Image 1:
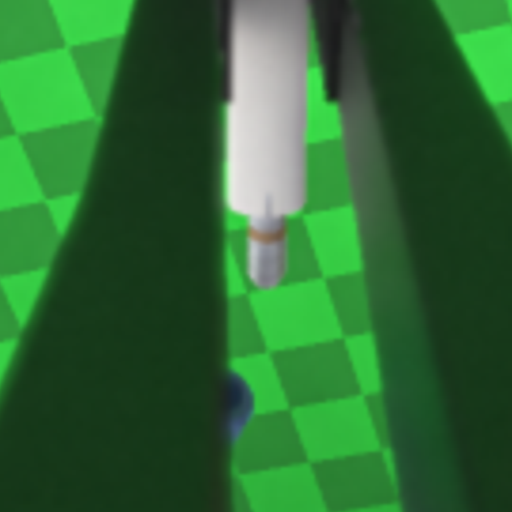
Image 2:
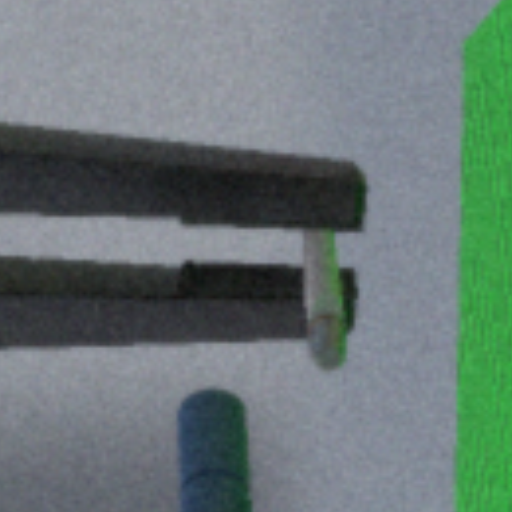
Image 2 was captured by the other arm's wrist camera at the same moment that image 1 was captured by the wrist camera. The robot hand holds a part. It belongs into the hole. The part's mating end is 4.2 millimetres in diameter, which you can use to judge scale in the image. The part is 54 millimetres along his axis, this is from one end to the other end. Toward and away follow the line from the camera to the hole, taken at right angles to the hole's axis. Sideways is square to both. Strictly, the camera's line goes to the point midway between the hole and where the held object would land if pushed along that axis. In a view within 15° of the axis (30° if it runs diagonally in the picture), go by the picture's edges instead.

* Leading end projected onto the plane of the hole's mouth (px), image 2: (331, 389)
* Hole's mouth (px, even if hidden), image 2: (211, 409)
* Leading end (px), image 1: (266, 280)

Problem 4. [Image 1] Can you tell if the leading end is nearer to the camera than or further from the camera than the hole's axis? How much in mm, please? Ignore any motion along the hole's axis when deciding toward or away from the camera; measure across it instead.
Further, 12.9 mm

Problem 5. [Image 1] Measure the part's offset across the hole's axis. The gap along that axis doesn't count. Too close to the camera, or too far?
Too far.
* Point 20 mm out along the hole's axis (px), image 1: (305, 260)
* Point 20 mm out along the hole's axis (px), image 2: (207, 284)

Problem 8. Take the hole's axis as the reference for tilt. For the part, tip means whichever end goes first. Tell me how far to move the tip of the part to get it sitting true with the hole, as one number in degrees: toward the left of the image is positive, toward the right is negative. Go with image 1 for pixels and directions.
23°

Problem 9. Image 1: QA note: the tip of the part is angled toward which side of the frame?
Right
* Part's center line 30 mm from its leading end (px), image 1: (268, 49)
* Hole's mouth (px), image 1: (223, 391)
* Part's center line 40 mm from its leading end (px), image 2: (319, 251)
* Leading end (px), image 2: (328, 359)
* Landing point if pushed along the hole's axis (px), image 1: (250, 307)
